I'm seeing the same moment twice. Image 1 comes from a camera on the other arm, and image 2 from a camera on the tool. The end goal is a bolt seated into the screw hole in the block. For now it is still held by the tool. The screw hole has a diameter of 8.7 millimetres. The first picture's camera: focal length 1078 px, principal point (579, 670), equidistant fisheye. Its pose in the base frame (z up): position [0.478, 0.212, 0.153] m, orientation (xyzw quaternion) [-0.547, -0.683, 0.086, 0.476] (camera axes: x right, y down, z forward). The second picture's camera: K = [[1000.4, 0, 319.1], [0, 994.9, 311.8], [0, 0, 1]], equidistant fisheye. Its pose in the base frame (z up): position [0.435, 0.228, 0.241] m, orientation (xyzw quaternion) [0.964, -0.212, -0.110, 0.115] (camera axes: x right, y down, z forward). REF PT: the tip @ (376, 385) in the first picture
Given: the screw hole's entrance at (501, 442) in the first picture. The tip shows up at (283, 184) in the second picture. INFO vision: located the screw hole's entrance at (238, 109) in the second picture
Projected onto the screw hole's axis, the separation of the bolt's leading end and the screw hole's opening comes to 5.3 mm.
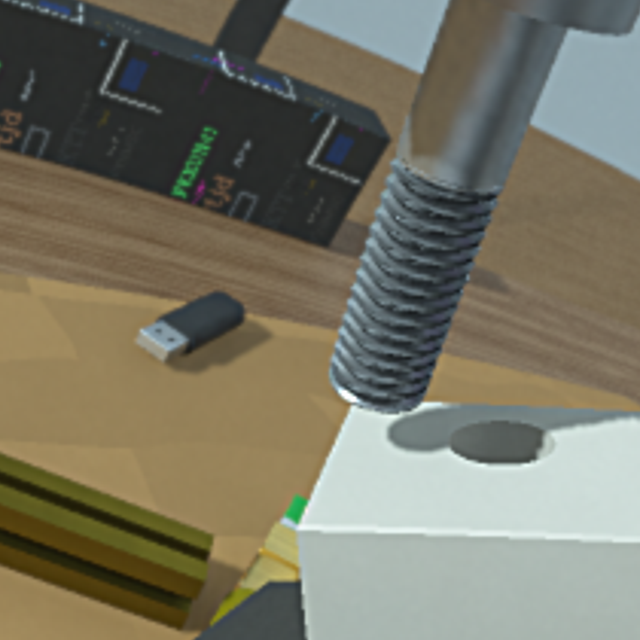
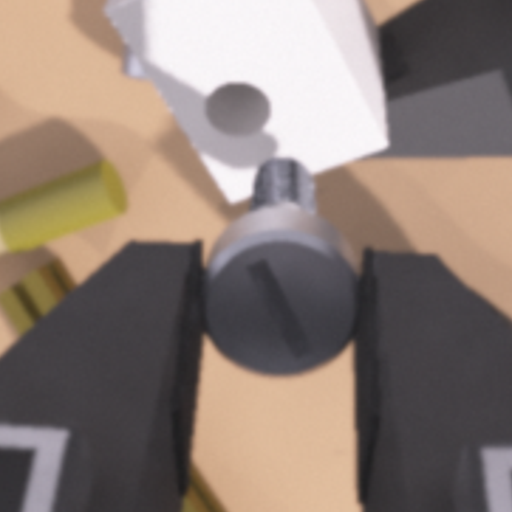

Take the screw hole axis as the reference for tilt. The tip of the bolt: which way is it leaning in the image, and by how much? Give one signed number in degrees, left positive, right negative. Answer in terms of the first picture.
17°
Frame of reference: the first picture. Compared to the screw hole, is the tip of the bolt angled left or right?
Left.
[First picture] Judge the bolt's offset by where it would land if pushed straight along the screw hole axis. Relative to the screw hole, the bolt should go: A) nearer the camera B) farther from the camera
B
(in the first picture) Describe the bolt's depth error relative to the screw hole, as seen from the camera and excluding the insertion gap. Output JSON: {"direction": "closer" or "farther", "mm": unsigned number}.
{"direction": "closer", "mm": 0.8}
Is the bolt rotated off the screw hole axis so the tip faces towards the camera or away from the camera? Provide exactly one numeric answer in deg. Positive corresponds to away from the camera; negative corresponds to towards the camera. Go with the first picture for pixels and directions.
13
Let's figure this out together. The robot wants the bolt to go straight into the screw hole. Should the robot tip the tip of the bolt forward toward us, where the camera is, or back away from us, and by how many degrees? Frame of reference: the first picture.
Forward toward us, 13 degrees.
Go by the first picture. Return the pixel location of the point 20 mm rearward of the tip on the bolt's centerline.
(455, 153)
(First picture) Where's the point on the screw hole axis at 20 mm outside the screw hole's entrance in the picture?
(509, 196)
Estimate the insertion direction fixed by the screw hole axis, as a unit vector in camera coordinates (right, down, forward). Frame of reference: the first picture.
[-0.06, 0.80, 0.59]
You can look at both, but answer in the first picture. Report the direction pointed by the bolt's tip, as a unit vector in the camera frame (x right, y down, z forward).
[-0.37, 0.64, 0.68]
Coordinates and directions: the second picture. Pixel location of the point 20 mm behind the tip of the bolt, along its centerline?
(281, 237)
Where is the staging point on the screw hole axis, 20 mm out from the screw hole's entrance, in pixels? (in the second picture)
(226, 207)
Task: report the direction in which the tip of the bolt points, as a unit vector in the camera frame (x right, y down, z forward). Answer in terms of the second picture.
[-0.03, -0.41, 0.91]
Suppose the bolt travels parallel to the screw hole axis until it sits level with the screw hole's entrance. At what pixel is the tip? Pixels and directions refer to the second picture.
(284, 159)
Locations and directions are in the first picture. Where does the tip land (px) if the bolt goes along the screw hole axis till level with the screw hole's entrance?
(377, 447)
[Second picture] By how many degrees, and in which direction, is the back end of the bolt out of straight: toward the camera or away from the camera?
21°, toward the camera
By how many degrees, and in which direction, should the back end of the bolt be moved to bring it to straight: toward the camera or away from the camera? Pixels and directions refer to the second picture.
21°, away from the camera
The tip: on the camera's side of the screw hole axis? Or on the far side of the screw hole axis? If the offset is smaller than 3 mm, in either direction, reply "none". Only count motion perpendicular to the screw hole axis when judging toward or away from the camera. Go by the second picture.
Far side
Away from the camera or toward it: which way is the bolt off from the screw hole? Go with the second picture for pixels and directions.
away
